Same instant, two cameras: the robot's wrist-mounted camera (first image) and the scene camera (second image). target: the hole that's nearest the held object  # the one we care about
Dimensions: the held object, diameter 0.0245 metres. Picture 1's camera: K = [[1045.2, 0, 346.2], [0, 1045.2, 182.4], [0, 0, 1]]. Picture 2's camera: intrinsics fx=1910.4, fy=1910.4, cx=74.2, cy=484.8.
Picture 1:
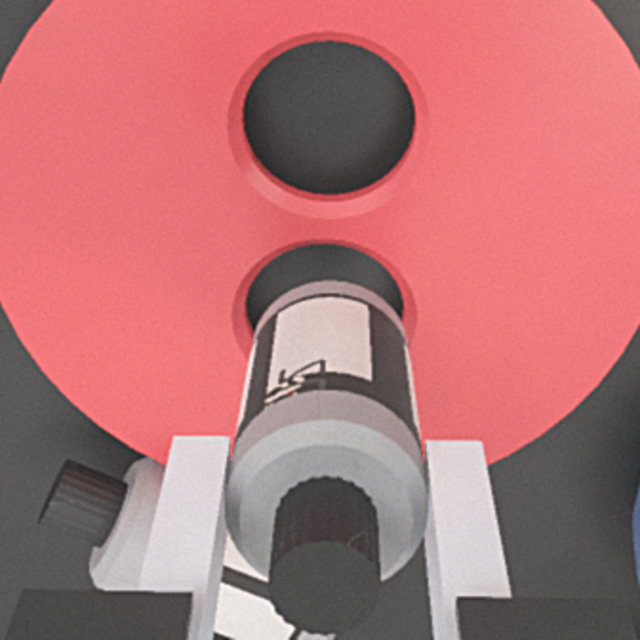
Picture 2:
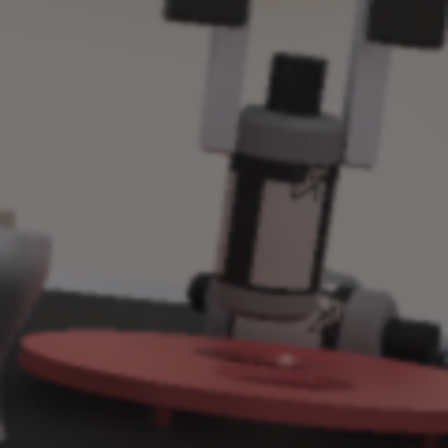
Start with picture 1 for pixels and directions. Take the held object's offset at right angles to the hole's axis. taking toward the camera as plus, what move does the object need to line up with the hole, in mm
-2.2 mm

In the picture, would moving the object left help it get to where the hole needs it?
Yes

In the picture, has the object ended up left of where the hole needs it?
No

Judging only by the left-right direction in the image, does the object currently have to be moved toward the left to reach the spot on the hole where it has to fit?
Yes

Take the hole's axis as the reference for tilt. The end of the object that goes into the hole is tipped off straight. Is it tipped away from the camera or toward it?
away

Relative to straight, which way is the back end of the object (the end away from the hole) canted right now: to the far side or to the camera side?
Camera side

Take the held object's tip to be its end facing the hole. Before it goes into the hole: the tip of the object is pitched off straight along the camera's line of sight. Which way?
Away from the lens
